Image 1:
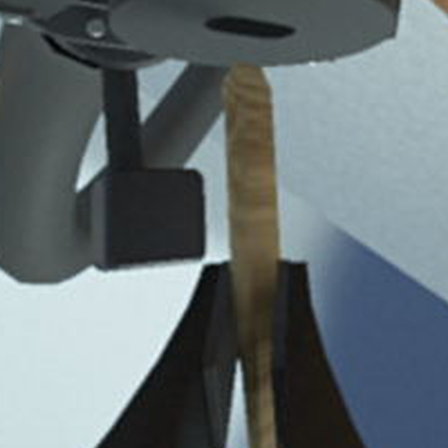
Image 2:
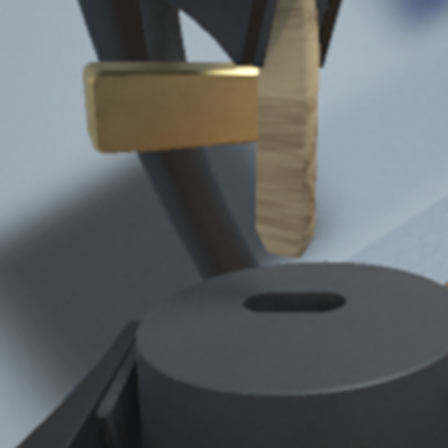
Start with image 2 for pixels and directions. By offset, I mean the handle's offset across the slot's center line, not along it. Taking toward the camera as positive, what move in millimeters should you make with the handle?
2.8 mm

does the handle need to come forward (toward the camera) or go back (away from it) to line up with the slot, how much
forward, 2.8 mm

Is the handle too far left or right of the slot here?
left

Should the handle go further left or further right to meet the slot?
right

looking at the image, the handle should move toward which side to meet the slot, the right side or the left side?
the right side

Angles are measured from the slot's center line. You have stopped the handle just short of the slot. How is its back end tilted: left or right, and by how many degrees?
Right, 3°

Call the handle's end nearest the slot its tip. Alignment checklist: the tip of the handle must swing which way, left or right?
right
